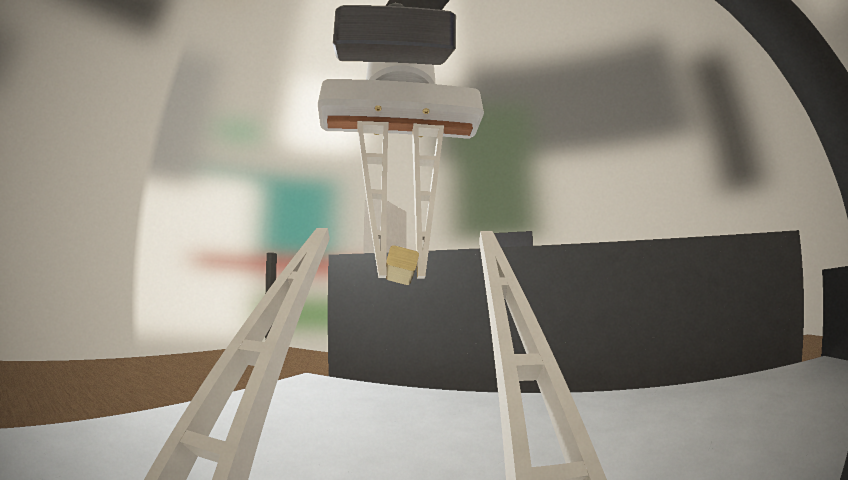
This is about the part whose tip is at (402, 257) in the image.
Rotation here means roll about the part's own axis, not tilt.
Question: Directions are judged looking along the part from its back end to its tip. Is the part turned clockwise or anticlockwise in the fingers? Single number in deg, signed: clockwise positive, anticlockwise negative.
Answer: -15
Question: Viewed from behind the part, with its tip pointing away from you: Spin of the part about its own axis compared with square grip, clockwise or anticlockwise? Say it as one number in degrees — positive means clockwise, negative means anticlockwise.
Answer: -15
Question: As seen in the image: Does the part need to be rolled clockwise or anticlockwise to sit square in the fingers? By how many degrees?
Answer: Anticlockwise, 15°
